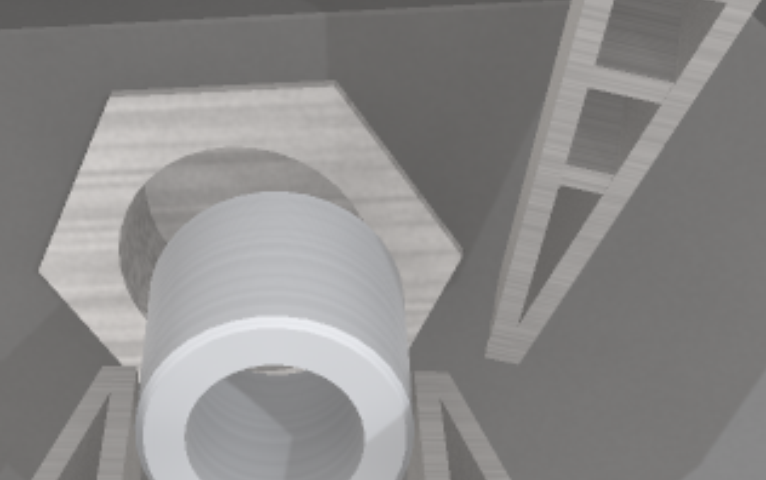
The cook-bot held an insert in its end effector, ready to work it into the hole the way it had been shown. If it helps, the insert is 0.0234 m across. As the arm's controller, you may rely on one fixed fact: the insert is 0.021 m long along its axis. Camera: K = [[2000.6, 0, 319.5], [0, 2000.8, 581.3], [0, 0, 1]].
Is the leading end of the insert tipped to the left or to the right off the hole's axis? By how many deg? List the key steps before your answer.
Leading end at (276, 305)
20 mm back along its center line: (274, 431)
If it were straight, that would be at (245, 434)
The difference has a component of 27.6 px to the right
At about 11.92 px/mm, that's 27.6 / 11.92 = 2.3 mm
Its tail end leans asin(2.3 / 20) = 7° that way, so its leading end points to the left
Answer: Left, 7°
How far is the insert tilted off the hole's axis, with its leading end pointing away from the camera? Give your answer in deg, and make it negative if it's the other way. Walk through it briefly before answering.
Leading end at (276, 305)
20 mm back along its center line: (274, 431)
If it were straight, that would be at (245, 434)
The difference has a component of 9.2 px nearer to the camera
At about 9.52 px/mm, that's 9.2 / 9.52 = 1.0 mm
Its tail end leans asin(1.0 / 20) = 3° that way, so its leading end points further from the camera
Answer: +3
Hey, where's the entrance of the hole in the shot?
(246, 263)
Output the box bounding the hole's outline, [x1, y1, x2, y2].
[119, 147, 375, 370]
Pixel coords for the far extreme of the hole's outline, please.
(221, 366)
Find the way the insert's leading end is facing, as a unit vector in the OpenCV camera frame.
[-0.01, -0.63, 0.77]
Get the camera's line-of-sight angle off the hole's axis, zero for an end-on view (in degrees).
33°
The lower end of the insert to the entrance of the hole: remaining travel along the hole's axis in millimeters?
6.3 mm
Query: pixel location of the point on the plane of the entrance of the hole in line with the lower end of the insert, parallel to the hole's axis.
(285, 269)
